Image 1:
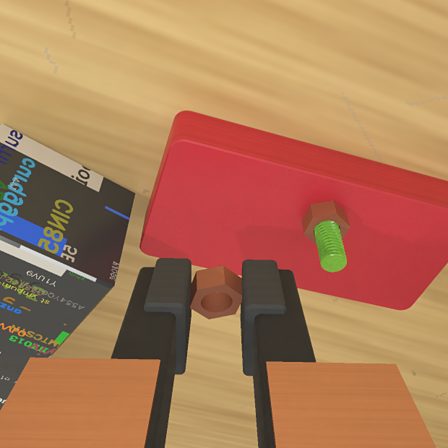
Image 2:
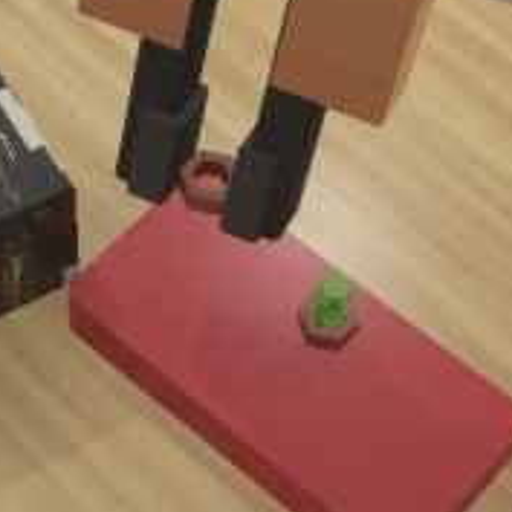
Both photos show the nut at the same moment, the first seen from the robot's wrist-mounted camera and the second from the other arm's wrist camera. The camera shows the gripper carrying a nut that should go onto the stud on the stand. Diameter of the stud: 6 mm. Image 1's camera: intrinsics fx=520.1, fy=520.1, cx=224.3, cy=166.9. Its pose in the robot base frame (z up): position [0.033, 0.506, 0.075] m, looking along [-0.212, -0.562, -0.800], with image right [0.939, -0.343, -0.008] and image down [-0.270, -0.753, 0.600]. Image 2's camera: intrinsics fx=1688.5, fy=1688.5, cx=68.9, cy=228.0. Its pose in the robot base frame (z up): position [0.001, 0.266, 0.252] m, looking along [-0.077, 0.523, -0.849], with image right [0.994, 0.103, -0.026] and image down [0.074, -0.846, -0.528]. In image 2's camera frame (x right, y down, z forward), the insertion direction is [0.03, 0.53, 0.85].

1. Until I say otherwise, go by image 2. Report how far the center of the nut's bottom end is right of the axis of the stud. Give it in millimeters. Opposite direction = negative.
-24.3

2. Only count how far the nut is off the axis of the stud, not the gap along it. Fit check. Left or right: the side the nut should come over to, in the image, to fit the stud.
Right

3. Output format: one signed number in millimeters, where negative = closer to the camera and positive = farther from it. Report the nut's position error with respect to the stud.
10.2

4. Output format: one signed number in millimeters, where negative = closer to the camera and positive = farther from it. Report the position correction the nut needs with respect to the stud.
-10.2

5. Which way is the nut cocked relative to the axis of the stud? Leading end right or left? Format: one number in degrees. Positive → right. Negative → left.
-4

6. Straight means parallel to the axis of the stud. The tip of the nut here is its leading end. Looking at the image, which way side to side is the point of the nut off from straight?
Left

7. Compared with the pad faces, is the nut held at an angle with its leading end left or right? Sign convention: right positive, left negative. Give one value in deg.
-4

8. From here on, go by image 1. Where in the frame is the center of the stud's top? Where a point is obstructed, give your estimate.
(334, 263)

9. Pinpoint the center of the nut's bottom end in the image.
(215, 282)

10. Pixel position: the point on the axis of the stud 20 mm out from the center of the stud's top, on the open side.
(350, 341)

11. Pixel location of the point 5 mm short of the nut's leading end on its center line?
(216, 302)

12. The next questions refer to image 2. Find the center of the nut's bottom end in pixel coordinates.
(207, 190)

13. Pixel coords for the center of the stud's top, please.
(335, 284)

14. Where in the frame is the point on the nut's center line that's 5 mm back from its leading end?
(211, 175)

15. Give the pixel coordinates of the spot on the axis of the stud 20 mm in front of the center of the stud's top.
(349, 223)

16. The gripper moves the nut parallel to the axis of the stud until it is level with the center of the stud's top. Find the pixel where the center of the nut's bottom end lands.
(205, 216)

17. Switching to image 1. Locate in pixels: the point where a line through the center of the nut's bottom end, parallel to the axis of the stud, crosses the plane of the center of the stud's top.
(216, 252)

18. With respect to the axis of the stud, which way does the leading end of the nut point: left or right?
left
